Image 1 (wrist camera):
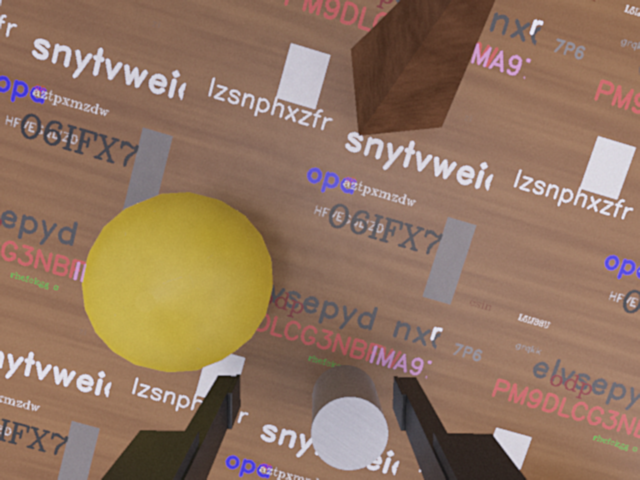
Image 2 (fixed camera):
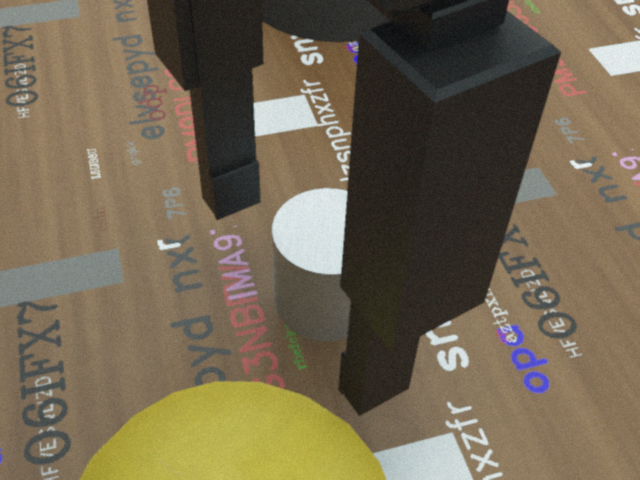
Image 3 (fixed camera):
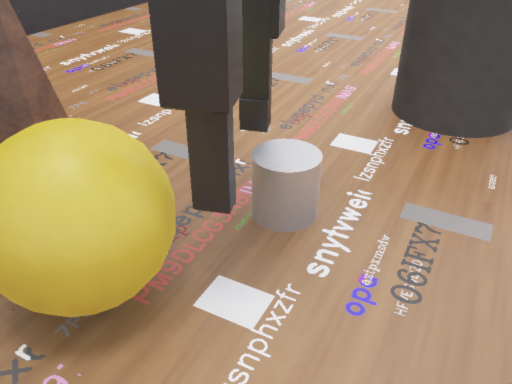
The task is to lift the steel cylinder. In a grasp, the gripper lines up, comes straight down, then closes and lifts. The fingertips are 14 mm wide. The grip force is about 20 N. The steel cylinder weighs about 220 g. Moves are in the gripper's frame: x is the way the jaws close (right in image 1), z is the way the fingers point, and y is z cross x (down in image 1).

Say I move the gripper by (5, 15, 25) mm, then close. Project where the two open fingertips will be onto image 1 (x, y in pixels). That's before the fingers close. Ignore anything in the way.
(261, 395) and (391, 396)

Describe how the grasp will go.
It's held firmly, and lifts cleanly.
